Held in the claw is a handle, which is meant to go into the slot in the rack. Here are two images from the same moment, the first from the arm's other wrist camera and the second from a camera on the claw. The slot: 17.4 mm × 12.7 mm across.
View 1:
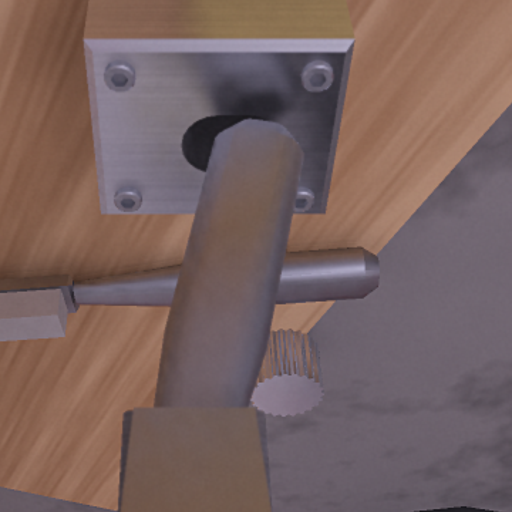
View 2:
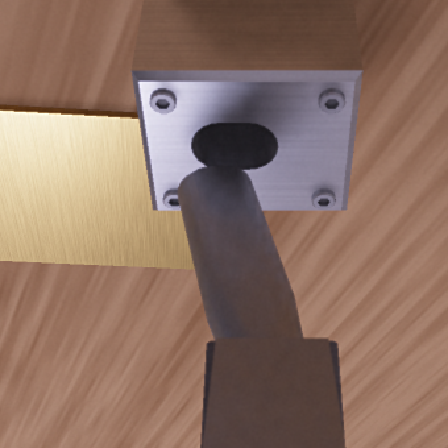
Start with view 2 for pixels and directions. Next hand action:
Swing the handle's back end 12 degrees to the left and 12 degrees away from the viewer, pivoting on its leading end. Shift the handle 4.4 mm to the right and 5.7 mm toward the viewer. Then slide it straight in.
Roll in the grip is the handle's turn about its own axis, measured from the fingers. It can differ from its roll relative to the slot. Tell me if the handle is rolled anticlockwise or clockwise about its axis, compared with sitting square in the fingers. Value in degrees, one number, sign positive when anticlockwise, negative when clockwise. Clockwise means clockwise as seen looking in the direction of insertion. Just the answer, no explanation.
-1
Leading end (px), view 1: [262, 133]
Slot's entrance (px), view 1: [231, 145]
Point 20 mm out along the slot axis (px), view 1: [236, 225]
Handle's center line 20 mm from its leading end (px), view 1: [240, 230]
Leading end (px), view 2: [211, 179]
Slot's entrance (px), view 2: [234, 146]
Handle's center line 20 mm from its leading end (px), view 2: [229, 238]
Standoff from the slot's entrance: 3.6 mm
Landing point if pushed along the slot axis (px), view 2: [212, 166]
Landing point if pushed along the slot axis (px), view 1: [261, 119]
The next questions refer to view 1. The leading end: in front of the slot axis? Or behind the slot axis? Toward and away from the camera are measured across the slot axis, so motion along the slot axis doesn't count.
In front
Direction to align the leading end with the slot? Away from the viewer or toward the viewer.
Away
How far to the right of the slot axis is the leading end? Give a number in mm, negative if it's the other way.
5.3
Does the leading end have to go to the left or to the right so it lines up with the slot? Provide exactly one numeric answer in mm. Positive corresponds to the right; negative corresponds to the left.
-5.3
